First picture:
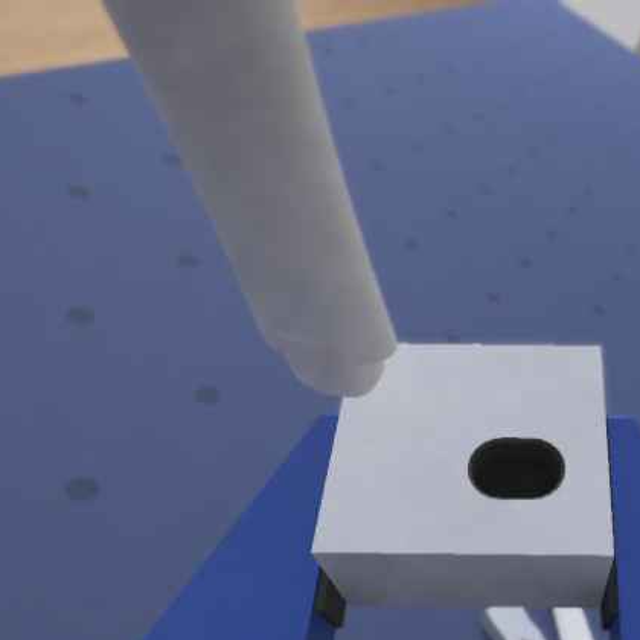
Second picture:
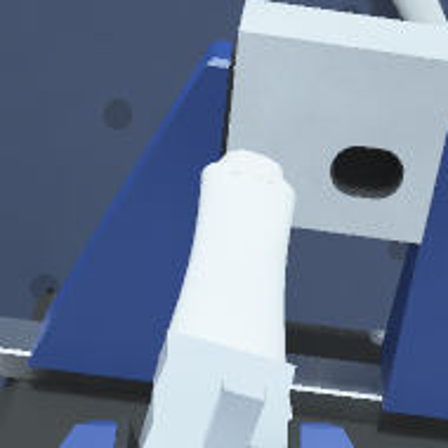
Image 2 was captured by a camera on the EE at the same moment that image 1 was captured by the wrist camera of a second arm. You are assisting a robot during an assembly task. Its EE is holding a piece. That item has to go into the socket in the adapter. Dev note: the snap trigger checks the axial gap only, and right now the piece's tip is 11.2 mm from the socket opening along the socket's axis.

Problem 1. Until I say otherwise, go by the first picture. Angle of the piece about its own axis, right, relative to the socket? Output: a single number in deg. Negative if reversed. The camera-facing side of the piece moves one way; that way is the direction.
-10
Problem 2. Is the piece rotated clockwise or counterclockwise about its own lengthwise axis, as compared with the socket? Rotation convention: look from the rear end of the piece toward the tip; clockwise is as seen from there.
clockwise
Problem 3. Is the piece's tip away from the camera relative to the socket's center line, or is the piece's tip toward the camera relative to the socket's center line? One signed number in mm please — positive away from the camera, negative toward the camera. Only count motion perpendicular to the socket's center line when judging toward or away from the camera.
+6.9
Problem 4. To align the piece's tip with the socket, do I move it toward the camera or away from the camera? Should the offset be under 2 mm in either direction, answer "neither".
toward
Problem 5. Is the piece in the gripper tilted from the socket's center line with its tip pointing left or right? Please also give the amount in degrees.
0°
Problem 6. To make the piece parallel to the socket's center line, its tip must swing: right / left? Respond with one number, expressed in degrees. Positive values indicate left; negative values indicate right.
0
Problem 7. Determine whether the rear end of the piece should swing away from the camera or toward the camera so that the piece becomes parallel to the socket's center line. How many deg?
away, 1°
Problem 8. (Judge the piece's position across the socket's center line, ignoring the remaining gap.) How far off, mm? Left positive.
14.2 mm
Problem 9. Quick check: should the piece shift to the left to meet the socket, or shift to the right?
It should shift to the right.
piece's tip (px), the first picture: [344, 377]
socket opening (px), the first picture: [516, 467]
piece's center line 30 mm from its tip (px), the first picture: [214, 43]
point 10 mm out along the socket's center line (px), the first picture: [514, 413]
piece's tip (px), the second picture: [251, 168]
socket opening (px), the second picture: [367, 172]
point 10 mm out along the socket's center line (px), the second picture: [369, 203]
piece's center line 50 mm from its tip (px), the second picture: [219, 402]
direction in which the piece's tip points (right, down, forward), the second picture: [0.03, -0.60, 0.80]
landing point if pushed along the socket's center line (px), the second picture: [256, 136]
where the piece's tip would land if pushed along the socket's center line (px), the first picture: [369, 441]
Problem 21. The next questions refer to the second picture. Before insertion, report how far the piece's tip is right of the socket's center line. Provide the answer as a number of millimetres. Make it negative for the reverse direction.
-15.0
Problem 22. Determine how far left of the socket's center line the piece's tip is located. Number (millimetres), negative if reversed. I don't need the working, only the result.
+15.0
